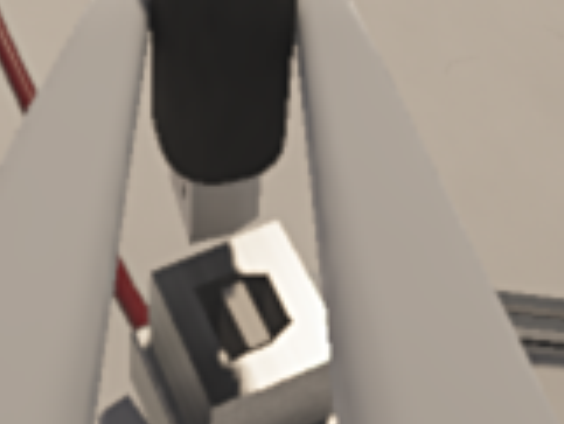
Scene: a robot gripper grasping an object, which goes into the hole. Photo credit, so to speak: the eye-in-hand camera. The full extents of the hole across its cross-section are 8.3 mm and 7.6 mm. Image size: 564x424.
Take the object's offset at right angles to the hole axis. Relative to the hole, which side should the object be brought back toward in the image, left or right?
Right
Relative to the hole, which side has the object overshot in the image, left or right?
Left
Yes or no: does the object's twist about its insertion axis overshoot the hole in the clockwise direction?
Yes
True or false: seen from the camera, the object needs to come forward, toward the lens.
True
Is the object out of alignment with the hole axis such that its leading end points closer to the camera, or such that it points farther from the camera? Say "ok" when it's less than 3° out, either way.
ok
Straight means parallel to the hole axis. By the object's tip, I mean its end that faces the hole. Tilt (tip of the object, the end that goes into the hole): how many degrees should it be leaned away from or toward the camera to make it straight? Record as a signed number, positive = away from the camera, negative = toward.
2°
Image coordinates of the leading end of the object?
(214, 202)
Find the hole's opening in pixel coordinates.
(246, 310)
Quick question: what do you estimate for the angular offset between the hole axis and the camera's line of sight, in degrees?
28°
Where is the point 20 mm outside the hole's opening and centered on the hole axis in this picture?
(257, 195)
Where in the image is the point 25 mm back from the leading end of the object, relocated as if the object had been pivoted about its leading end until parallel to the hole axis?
(225, 45)
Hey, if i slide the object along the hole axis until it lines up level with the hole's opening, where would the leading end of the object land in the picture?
(212, 232)
